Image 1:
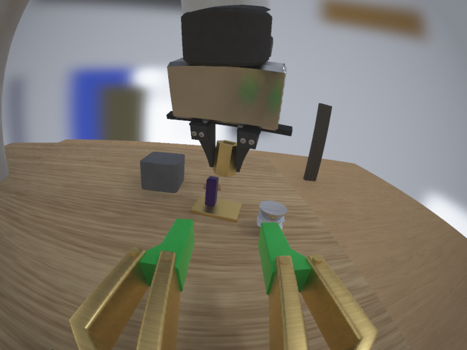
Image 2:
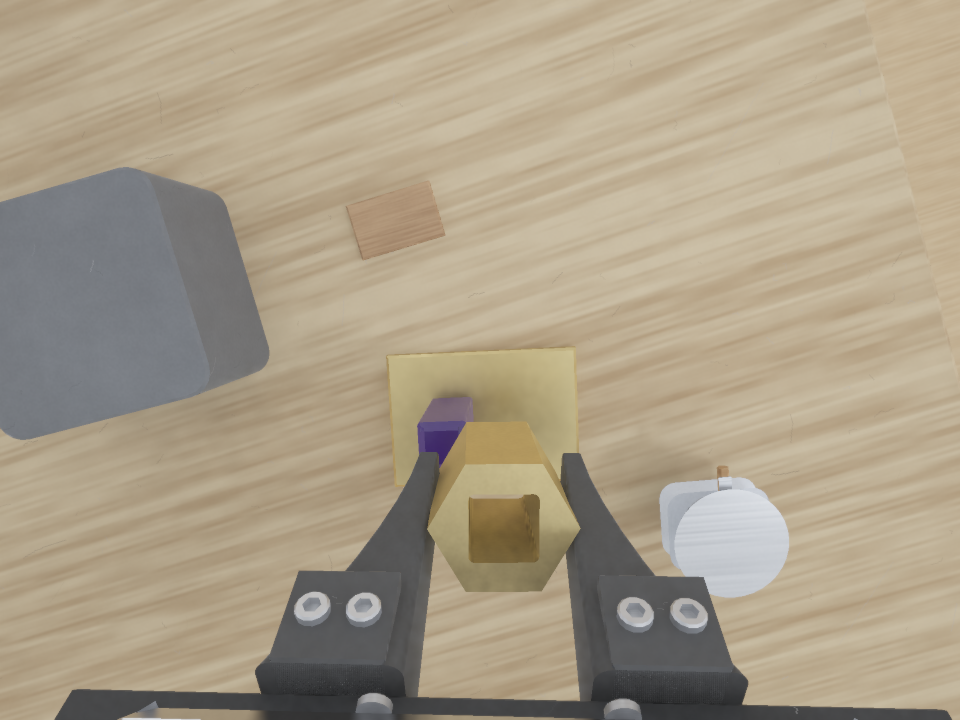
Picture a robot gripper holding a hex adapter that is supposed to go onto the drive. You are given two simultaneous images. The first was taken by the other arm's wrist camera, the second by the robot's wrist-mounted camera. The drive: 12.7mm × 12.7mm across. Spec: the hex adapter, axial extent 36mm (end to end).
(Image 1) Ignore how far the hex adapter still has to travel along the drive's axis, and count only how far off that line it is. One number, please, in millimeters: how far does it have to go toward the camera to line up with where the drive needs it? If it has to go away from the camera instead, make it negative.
-6.5 mm
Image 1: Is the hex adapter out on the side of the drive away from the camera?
No
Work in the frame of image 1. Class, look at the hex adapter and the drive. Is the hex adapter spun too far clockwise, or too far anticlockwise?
clockwise
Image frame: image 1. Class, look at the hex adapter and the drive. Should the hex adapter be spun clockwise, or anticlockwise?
anticlockwise
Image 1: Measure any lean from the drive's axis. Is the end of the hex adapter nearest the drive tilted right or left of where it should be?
left
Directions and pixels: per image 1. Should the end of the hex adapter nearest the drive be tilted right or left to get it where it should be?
right
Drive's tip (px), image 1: x=212, y=177
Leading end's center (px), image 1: x=224, y=172
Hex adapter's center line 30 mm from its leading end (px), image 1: x=228, y=147
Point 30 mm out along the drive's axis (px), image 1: x=215, y=154
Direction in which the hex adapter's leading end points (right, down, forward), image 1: [-0.17, 0.92, 0.36]
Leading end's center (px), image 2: x=496, y=471
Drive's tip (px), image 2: x=442, y=447
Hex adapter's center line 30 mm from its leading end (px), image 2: x=502, y=517
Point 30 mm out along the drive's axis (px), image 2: x=428, y=484
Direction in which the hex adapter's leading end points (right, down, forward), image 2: [-0.01, -0.12, 0.99]
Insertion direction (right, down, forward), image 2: [0.04, -0.12, 0.99]
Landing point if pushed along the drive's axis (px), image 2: x=496, y=459
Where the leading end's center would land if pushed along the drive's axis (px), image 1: x=223, y=180
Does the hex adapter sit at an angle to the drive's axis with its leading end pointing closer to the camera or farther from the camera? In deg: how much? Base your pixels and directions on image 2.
Farther, 1°
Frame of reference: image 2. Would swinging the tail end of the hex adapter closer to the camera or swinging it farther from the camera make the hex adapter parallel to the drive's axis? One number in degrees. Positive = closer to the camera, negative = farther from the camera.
-1
